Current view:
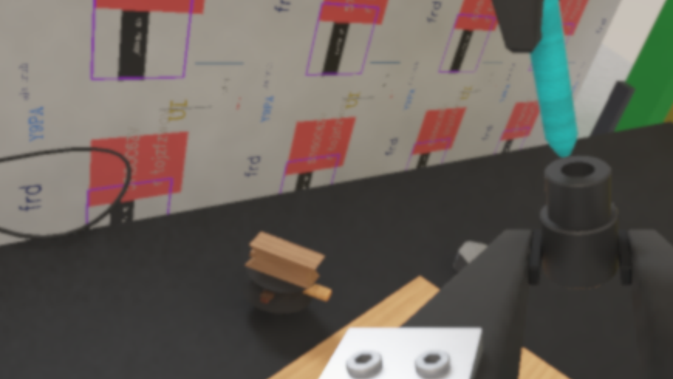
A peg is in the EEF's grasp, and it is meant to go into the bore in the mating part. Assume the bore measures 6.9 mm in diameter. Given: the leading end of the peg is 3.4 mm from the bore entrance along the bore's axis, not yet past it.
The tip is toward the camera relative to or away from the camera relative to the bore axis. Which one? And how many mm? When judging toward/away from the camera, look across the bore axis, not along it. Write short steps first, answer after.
Tip at (564, 153), bore at (577, 169)
Gap along the axis ≈ 3.4 mm
Pushed straight in, it lands at (565, 169)
Its miss has a component of 0.6 px away from the camera
Scale that way ≈ 2.27 px/mm
Offset = 0.6 / 2.27 = 0.3 mm
Final answer: away, 0.3 mm
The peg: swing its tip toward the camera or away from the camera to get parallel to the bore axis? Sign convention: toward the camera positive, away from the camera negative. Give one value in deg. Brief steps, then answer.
If it were straight, the peg would be seen about 65° from end-on
It's seen about 64° from end-on
Its tail end leans 65 - 64 = 1° toward the camera, so its tip points away from the camera
Final answer: 1
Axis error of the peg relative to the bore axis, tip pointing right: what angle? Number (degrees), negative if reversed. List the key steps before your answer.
Tip at (564, 153)
20 mm back along its center line: (548, 53)
If it were straight, that would be at (560, 52)
The difference has a component of 12.3 px left
At about 5.59 px/mm, that's 12.3 / 5.59 = 2.2 mm
Its tail end leans asin(2.2 / 20) = 6° that way, so its tip points right
Final answer: 6
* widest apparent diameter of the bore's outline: 35 px
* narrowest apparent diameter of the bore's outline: 16 px
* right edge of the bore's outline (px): (595, 168)
